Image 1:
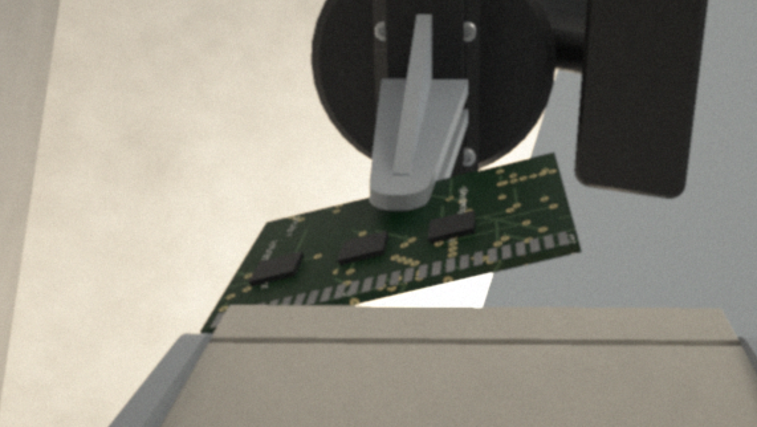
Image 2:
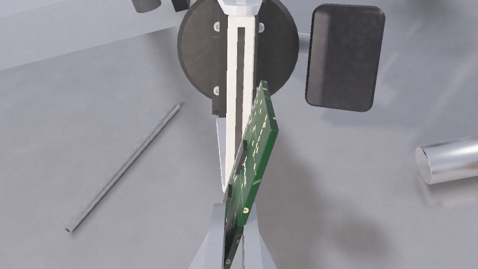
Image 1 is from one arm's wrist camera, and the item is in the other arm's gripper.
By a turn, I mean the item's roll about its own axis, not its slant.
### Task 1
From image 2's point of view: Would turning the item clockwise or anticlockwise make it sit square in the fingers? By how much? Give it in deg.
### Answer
anticlockwise, 15°
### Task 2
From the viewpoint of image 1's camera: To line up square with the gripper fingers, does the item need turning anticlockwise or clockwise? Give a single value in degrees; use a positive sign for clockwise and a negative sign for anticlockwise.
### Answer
+15
